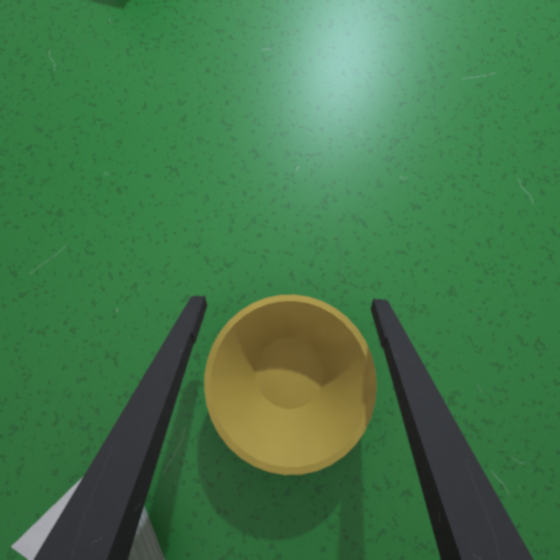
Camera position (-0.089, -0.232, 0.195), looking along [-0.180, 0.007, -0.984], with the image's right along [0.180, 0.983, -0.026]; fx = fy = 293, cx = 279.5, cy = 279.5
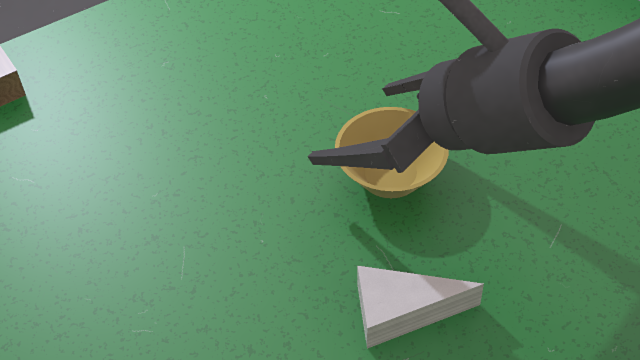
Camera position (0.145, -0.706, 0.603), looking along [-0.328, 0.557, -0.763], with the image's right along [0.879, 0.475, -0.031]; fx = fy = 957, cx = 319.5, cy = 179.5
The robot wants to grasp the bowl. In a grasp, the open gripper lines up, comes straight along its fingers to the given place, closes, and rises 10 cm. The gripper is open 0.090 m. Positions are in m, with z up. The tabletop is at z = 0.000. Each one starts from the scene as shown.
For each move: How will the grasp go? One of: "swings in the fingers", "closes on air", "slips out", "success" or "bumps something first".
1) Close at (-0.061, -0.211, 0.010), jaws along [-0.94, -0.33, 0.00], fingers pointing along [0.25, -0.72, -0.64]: slips out
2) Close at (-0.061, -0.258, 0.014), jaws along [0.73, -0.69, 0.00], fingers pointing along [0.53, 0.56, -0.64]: bumps something first
